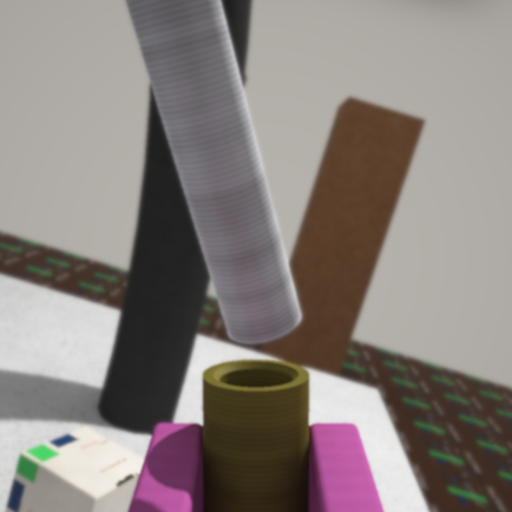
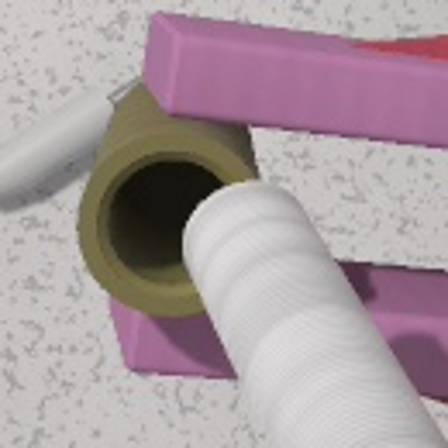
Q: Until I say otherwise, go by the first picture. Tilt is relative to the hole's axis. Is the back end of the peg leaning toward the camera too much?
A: Yes

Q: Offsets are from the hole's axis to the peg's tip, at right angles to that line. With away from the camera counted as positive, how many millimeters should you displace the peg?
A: 4.9 mm

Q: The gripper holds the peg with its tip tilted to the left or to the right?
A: The tip is tilted to the right.

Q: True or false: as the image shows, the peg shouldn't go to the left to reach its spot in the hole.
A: False

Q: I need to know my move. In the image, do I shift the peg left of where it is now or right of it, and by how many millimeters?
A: Left of it, 1.0 mm
